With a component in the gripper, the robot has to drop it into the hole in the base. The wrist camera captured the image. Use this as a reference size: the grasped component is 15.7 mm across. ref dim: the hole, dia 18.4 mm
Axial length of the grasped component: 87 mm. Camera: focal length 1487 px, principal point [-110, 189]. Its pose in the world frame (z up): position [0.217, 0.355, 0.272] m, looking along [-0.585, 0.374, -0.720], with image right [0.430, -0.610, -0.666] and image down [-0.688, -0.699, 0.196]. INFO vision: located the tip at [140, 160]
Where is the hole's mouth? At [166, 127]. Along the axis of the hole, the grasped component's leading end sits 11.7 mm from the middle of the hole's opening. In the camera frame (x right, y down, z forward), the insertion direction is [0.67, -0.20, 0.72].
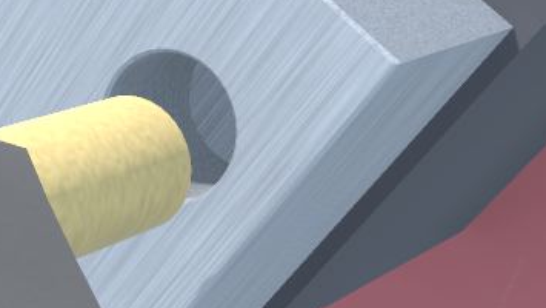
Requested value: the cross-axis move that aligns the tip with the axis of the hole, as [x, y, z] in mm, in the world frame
[-1.1, 3.9, 0.0]
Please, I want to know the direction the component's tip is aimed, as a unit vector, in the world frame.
[0.00, 0.00, -1.00]
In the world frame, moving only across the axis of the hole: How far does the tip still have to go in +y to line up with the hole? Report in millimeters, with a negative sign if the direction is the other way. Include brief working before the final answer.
Move down in the image ≈ -2.8 mm, along [-0.51, -0.86, 0.00]
Move away from the camera ≈ 2.9 mm, along [-0.86, 0.51, 0.00]
y: -2.8 × -0.86 + 2.9 × 0.51 = 3.9 mm
Answer: 3.9
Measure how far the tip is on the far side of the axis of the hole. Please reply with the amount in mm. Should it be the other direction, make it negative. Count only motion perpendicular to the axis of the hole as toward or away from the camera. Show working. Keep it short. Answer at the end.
Tip at [140, 160], hole at [166, 127]
Gap along the axis ≈ 11.7 mm
Pushed straight in, it lands at [193, 142]
Its miss has a component of 20.5 px towards the camera
Scale that way ≈ 7.02 px/mm
Offset = 20.5 / 7.02 = 2.9 mm
Answer: -2.9
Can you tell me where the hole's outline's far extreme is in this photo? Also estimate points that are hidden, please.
[108, 146]
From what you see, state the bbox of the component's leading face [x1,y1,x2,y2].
[98, 110, 184, 209]
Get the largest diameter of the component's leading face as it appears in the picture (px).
101 px
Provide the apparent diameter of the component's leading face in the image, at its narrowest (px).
84 px
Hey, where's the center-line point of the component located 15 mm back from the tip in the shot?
[65, 185]
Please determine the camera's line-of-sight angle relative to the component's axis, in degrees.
35 degrees
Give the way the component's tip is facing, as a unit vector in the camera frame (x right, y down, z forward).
[0.67, -0.20, 0.72]
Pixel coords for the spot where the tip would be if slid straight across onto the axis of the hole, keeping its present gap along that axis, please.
[113, 143]
